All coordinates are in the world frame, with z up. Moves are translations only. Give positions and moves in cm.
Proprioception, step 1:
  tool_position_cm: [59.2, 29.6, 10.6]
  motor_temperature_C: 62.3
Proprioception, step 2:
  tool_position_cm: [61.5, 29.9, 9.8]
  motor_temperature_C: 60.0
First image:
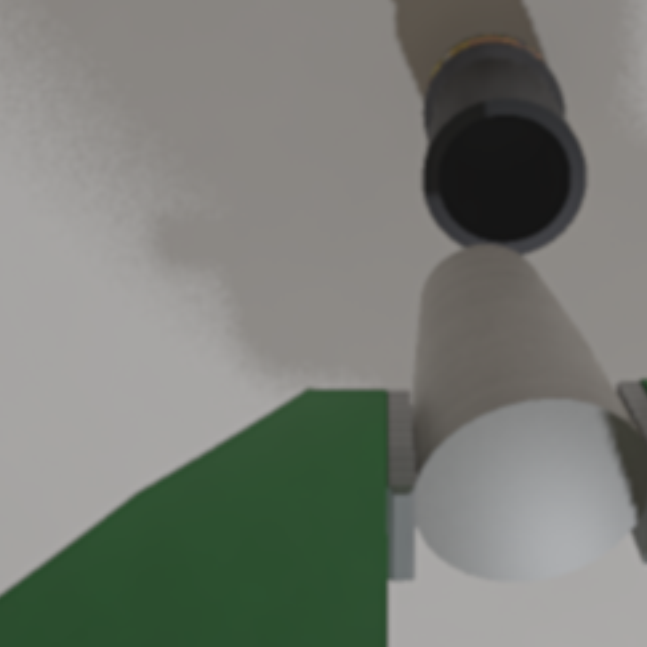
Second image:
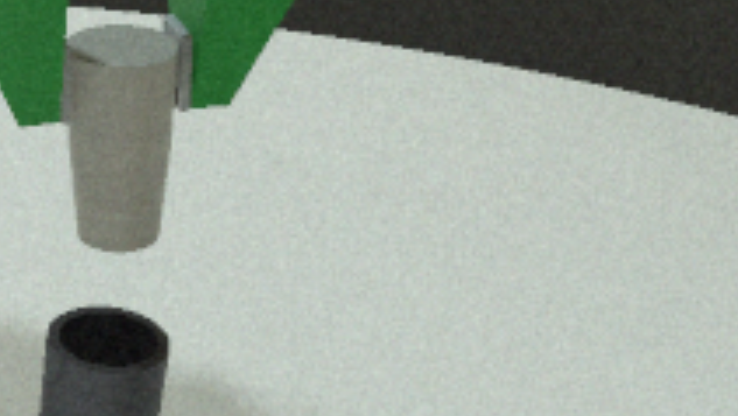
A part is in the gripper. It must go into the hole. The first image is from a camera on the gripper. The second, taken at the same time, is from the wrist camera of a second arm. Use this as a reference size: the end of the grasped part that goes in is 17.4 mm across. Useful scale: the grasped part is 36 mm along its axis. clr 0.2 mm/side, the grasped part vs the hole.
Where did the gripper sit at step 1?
[59.2, 29.6, 10.6]
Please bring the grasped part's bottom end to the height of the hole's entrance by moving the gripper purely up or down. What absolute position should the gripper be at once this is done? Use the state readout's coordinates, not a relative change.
[61.5, 29.9, 8.2]
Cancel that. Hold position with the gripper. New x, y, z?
[61.5, 29.9, 9.8]
